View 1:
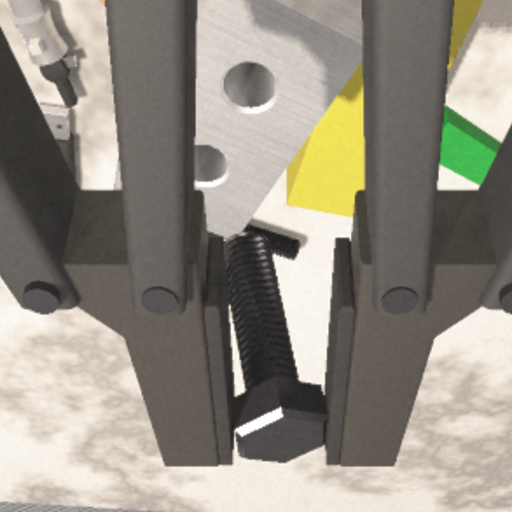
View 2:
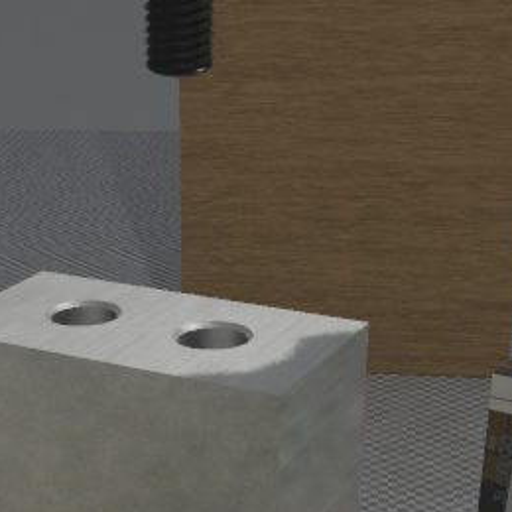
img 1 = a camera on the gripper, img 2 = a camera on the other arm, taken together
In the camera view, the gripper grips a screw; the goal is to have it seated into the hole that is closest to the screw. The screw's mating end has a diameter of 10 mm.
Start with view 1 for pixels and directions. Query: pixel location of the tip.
x=245, y=248
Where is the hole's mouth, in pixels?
x=249, y=88
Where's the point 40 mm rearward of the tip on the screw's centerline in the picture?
x=279, y=421
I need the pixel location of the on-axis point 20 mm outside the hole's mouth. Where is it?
x=247, y=153
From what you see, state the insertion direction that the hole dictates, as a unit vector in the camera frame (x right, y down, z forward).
[0.00, -0.87, 0.50]
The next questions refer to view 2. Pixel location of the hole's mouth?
x=212, y=335
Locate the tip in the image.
x=179, y=66
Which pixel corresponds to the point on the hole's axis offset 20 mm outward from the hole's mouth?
x=212, y=210
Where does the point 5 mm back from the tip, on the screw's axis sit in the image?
x=179, y=31
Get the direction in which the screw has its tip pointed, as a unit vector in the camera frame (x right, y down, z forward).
[0.04, 0.78, 0.62]
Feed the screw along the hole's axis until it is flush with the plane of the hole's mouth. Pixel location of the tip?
x=182, y=334
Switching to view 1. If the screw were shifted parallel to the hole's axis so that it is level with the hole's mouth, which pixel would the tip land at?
x=249, y=107
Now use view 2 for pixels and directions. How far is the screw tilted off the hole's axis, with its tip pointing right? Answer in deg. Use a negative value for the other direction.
-0.4
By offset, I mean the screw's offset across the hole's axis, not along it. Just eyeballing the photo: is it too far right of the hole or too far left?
It's too far left.
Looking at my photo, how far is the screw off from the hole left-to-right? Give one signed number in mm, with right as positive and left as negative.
-4.8 mm
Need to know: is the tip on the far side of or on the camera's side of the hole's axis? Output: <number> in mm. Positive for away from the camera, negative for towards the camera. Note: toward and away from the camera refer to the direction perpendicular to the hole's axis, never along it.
0.3
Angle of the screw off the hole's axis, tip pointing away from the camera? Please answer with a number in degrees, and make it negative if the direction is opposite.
9.6
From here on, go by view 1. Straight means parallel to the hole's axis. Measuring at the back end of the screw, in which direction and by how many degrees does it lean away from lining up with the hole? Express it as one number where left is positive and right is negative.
-9.5°
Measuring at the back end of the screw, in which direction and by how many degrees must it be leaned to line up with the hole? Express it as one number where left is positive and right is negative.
+9.5°
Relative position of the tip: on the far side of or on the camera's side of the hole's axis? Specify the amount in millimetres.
Far side, 4.8 mm
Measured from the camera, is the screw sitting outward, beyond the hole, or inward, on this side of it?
Outward
